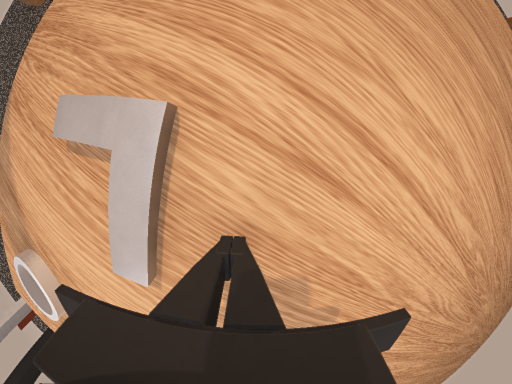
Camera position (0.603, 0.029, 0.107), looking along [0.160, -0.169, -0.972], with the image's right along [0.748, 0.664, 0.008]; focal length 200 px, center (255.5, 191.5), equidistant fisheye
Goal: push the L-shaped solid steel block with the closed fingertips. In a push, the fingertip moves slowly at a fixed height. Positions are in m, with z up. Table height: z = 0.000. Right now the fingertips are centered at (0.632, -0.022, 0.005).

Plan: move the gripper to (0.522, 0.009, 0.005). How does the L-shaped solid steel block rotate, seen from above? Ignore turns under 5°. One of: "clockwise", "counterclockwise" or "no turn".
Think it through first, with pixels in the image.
The push goes from (233, 249) to (127, 87).
In the image, it goes mostly up.
The center of mass is at (113, 168).
The push's line passes right of the center of mass.
Pushing up, right of the center of mass, turns it counterclockwise.
Answer: counterclockwise
